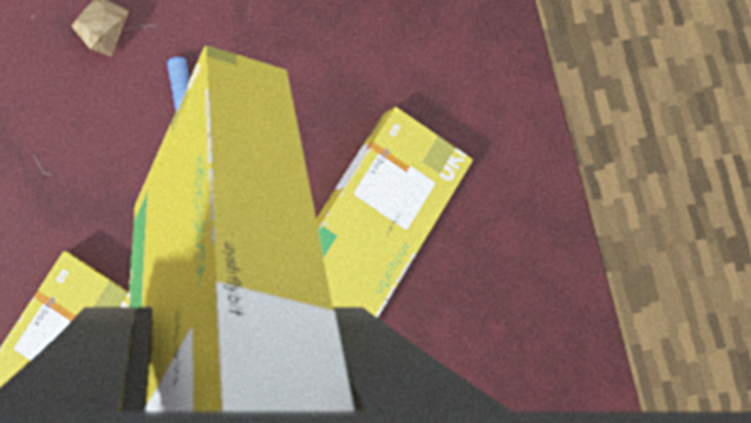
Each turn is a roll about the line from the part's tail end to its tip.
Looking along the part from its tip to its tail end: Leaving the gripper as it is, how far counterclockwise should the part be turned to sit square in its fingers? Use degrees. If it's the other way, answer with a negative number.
-19.7

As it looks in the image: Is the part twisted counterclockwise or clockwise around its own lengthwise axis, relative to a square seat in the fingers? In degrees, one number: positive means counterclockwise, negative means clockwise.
-19.7

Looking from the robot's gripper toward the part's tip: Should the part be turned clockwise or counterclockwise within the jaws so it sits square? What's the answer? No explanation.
counterclockwise
